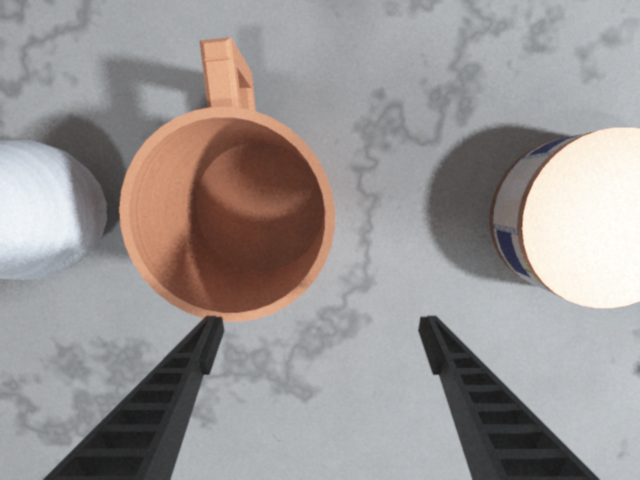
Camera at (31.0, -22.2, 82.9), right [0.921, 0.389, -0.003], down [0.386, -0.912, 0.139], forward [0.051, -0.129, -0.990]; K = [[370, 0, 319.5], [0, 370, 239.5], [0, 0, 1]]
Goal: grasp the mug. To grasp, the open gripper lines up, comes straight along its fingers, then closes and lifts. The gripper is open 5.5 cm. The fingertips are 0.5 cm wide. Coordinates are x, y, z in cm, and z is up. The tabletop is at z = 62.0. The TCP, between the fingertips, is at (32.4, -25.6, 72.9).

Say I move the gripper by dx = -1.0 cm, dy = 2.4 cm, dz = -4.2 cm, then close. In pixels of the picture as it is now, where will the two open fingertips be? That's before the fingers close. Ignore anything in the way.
(250, 217) and (393, 217)

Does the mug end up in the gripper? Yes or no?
Yes

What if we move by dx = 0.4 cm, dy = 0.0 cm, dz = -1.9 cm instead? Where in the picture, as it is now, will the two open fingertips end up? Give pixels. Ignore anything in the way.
(250, 306) and (414, 306)
